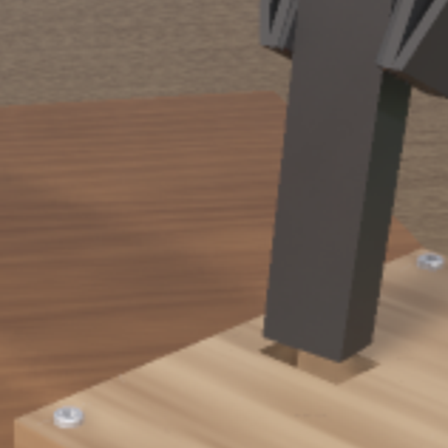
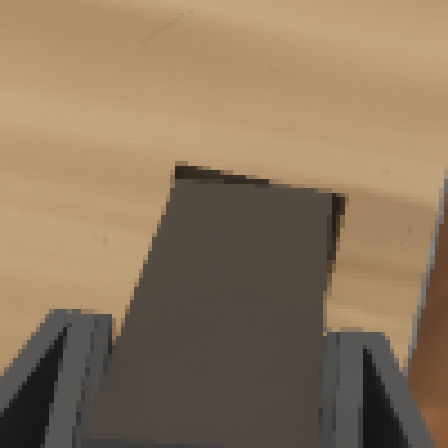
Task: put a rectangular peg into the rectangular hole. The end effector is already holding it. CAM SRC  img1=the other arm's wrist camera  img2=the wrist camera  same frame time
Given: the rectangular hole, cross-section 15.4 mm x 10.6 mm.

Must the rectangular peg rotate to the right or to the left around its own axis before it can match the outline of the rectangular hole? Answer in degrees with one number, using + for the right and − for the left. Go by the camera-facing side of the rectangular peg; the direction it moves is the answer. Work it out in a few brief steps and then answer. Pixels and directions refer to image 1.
Across its leading end, its midline runs from [278, 328] to [356, 353]
Matched to the rectangular hole, that would run from [281, 326] to [353, 355]
So it's rolled about 7° to the right
Answer: -7
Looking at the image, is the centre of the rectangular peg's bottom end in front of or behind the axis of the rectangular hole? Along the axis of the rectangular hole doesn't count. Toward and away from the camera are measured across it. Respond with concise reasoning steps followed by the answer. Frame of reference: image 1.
Image 1: leading end at [316, 340], rectangular hole at [318, 357]
Image 2: leading end at [251, 233], rectangular hole at [252, 235]
Let g be the gap along the axis, d the offset away from image 1's camera, and s the offset to the right in image 1
s ≈ -0.6 mm
In image 1 it looks 2.5 mm out along the axis: 0.9 g + 0.43 d = 2.5
In image 2 it looks -0.2 mm out along the axis: 0.29 g + 0.76 d + 0.58 s = -0.2
Solving: g = 3.3 mm, d = -1.1 mm
Answer: in front
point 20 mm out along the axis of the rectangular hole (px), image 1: [335, 232]
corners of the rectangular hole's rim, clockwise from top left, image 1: [256, 351], [301, 331], [382, 363], [337, 385]
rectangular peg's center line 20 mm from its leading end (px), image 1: [333, 212]
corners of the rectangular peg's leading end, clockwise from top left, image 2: [175, 178], [331, 190], [325, 286], [172, 274]
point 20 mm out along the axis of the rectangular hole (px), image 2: [238, 307]
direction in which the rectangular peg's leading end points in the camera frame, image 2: [-0.02, -0.42, 0.91]
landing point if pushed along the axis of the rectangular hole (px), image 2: [253, 222]
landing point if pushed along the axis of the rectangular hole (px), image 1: [313, 360]
